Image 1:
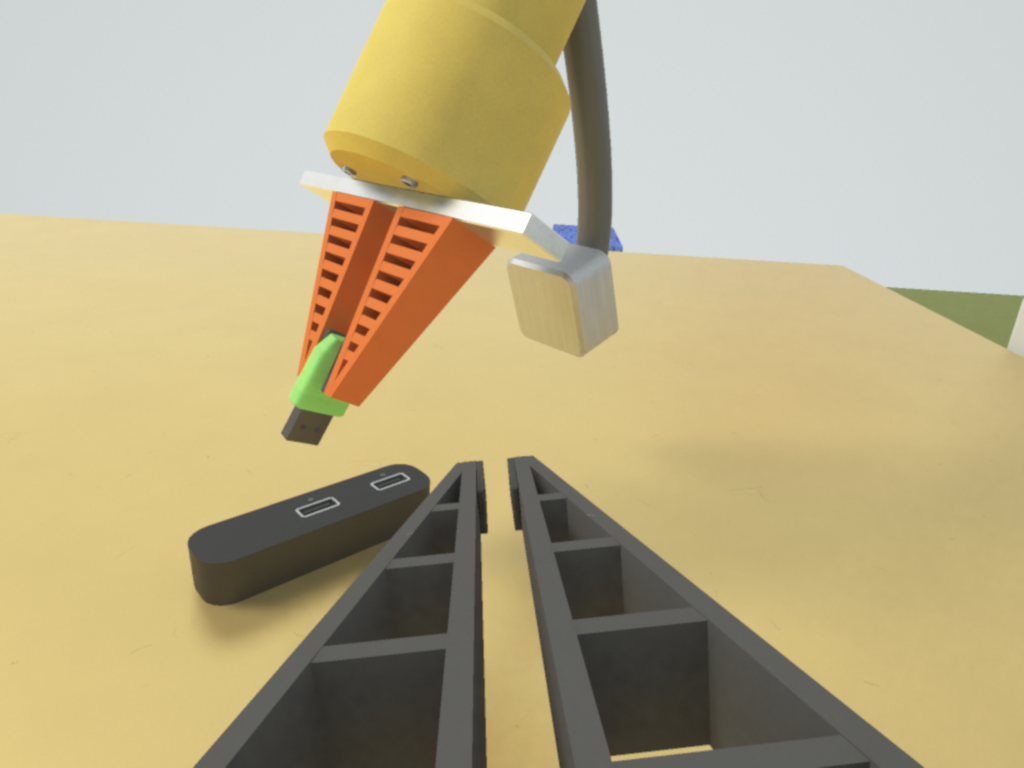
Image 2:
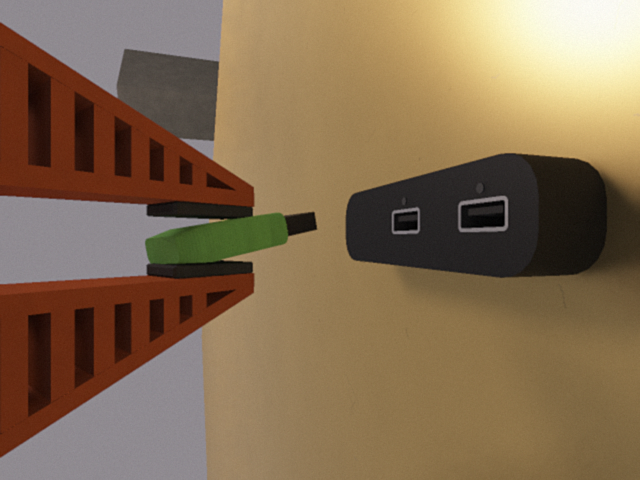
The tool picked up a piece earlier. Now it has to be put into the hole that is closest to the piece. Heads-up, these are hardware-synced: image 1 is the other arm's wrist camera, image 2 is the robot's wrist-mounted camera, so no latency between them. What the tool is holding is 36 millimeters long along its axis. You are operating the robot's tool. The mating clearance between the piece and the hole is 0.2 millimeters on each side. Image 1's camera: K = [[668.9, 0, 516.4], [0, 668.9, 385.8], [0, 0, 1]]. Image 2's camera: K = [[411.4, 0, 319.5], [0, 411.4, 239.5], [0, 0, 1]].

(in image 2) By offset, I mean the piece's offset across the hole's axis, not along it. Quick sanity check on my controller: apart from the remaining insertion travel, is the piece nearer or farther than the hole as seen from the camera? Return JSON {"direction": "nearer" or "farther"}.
{"direction": "farther"}
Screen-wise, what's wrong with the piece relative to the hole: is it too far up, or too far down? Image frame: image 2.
It's too far down on the screen.
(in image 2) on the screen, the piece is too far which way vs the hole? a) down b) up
a
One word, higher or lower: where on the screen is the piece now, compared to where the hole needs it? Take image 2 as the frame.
lower
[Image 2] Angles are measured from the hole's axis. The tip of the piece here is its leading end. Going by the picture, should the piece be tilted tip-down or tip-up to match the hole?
tip-down
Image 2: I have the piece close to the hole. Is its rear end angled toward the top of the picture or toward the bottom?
Bottom
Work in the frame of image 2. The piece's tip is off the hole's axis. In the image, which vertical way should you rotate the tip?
Down
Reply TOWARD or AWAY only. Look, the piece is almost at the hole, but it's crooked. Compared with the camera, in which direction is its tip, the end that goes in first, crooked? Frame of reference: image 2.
AWAY
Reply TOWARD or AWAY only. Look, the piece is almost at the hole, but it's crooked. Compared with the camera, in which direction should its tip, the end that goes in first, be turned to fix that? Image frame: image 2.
TOWARD
